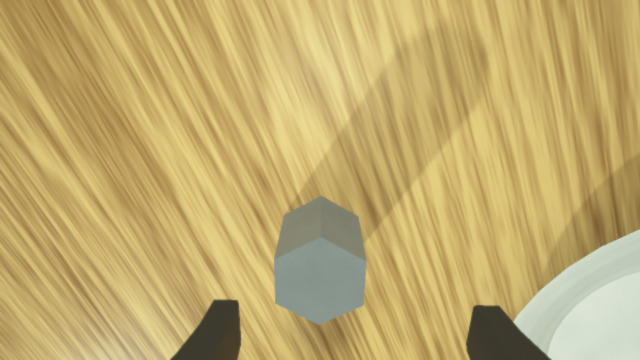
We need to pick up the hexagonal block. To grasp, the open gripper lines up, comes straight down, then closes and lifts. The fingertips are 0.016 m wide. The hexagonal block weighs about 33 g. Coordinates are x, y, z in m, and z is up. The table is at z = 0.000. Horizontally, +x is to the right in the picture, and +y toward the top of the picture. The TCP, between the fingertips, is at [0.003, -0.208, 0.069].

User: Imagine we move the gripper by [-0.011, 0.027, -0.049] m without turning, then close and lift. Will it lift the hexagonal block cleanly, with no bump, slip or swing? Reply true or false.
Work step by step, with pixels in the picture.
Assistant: Open fingertips: [233, 172] and [404, 176]
Their height above the table: 0.020 m
Way in: clear.
Between the pads: nothing. They close 0.009 m to the side of it.
Answer: false

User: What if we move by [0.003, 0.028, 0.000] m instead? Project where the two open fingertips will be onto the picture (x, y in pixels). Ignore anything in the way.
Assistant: [244, 231] and [498, 237]
